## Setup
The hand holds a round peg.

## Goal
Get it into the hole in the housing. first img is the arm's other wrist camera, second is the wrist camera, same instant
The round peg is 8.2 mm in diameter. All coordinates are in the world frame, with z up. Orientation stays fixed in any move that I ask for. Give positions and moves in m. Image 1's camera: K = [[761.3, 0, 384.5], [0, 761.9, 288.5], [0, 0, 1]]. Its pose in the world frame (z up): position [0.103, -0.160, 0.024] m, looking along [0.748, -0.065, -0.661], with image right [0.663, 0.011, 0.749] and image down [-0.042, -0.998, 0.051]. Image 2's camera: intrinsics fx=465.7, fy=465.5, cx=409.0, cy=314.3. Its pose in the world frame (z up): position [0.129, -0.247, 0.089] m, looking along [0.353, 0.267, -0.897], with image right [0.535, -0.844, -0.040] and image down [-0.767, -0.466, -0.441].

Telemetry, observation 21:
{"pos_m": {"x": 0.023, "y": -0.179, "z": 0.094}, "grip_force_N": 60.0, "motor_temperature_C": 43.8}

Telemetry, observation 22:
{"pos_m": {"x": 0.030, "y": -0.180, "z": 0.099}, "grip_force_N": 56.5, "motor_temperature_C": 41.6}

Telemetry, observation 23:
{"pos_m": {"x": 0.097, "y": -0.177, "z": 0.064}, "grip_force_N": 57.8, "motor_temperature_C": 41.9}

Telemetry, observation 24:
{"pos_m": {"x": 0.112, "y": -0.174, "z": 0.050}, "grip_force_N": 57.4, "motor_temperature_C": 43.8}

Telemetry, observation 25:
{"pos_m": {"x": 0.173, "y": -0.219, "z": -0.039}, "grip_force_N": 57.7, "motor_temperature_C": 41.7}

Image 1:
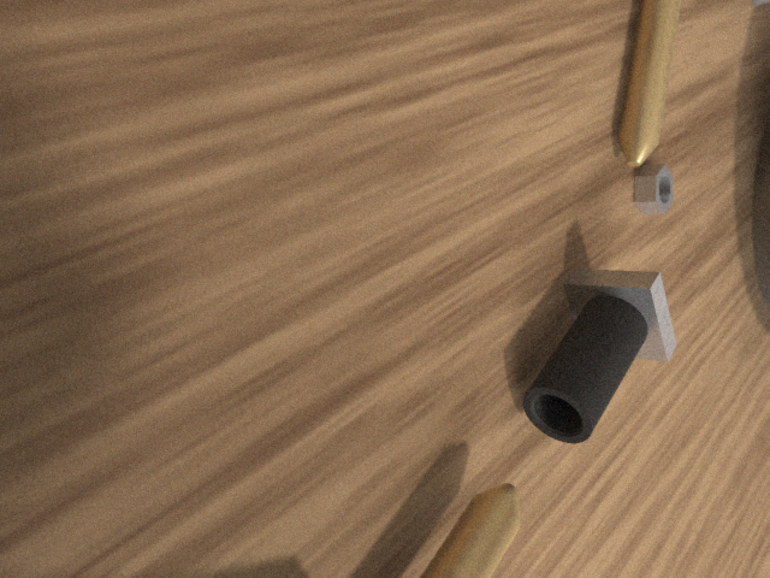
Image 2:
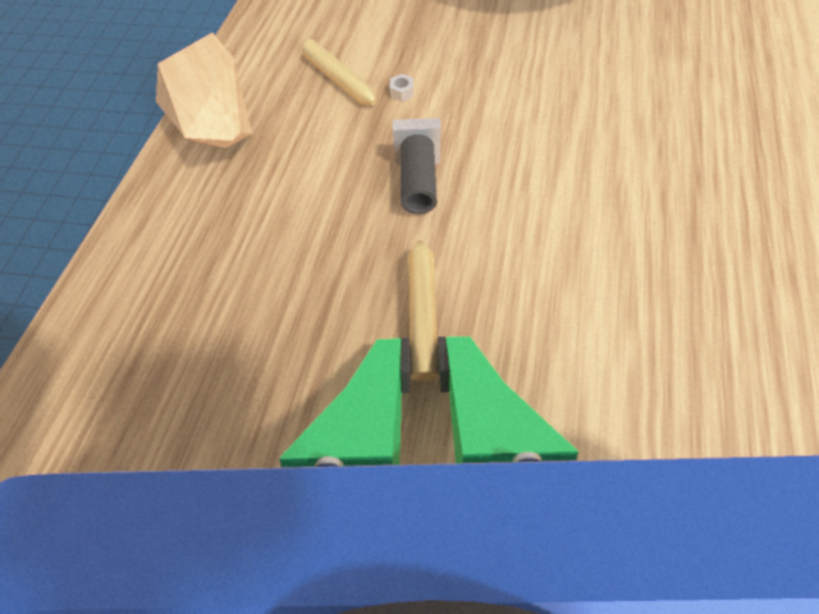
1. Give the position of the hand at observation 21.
{"x": 0.023, "y": -0.179, "z": 0.094}
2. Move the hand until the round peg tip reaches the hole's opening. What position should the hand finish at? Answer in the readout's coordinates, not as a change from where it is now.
{"x": 0.187, "y": -0.210, "z": -0.039}
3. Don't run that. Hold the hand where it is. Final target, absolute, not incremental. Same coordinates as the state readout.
{"x": 0.173, "y": -0.219, "z": -0.039}
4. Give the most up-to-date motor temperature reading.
41.7 C
